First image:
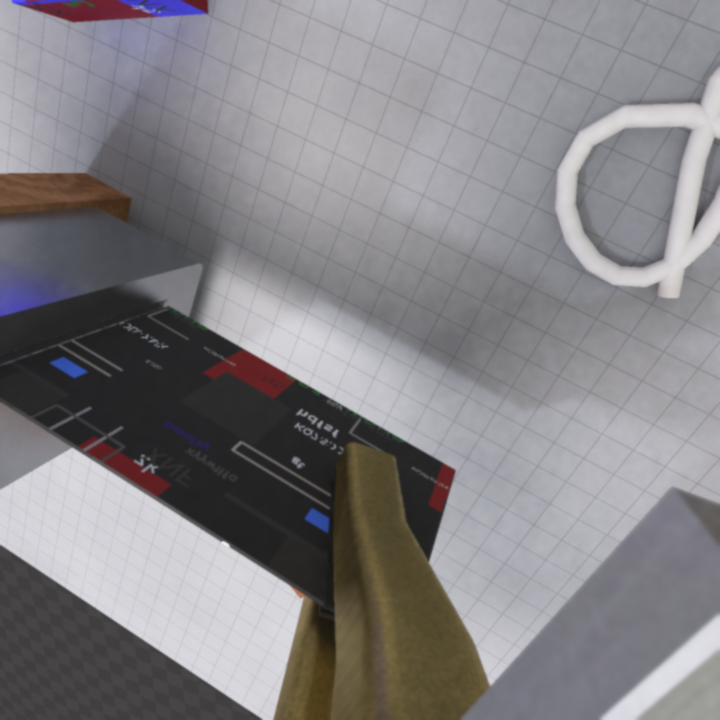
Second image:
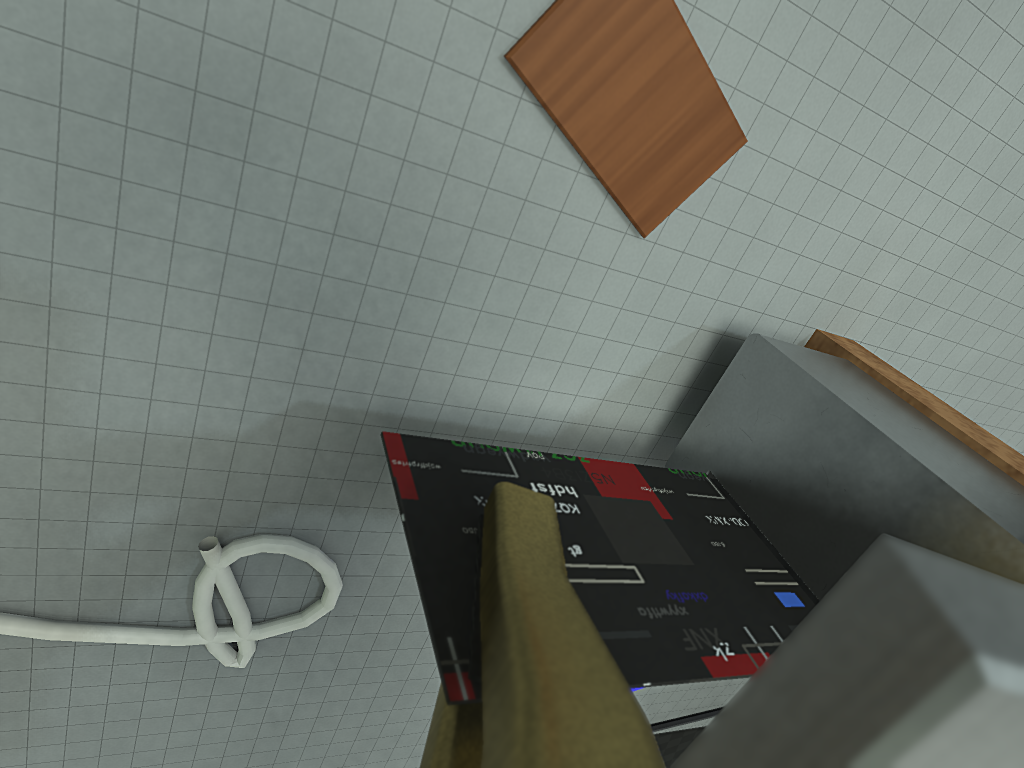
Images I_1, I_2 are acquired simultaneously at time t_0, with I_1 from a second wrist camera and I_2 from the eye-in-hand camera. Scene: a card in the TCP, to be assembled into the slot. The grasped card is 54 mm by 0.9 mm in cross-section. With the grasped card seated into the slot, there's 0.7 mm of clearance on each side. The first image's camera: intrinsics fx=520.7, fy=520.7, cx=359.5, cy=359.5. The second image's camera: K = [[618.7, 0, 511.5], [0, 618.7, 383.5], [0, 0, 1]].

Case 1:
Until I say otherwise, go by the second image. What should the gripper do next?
It's lined up and straight, so slide it straight in.
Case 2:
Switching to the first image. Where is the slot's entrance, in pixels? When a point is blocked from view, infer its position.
x=84, y=332
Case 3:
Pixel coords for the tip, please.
x=88, y=335
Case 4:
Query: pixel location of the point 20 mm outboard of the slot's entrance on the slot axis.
x=158, y=376
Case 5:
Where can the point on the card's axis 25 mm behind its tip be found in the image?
x=182, y=390
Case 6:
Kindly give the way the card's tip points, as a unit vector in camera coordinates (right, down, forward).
[-0.87, -0.48, 0.13]
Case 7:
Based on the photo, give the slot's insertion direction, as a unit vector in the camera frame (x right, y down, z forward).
[-0.87, -0.48, 0.13]
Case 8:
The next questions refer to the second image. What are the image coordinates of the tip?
x=772, y=555
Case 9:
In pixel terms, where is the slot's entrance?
x=775, y=557
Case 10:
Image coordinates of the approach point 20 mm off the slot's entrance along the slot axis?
x=711, y=555
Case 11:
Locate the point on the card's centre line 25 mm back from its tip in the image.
x=690, y=552
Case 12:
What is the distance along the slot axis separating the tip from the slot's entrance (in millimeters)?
1.1
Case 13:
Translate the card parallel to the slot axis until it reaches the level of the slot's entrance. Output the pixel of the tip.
x=775, y=555
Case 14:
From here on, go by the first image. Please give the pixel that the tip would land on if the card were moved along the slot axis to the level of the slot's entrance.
x=84, y=332
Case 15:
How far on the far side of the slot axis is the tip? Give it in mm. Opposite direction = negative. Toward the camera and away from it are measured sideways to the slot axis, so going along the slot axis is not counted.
0.3
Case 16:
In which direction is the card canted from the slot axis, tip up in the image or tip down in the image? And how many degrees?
0°
